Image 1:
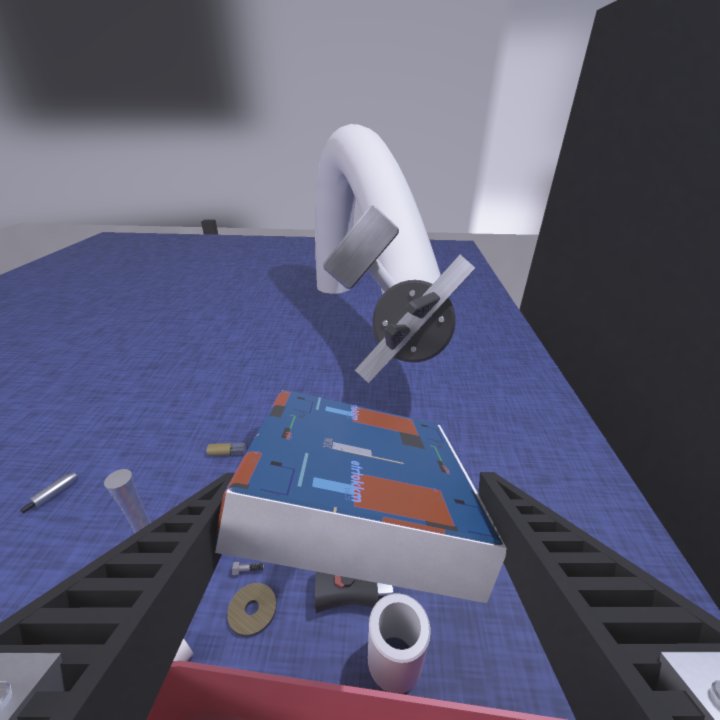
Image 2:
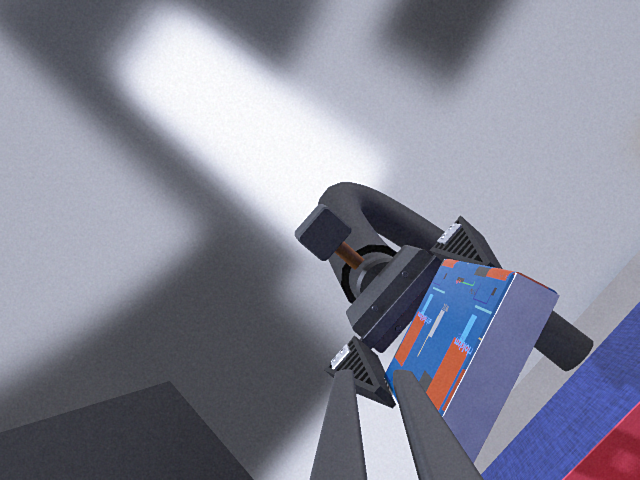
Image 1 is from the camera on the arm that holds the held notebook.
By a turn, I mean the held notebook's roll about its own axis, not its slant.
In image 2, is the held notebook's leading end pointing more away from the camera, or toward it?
Toward
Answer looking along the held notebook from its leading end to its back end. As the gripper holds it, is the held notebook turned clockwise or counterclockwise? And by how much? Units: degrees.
Counterclockwise, 14°
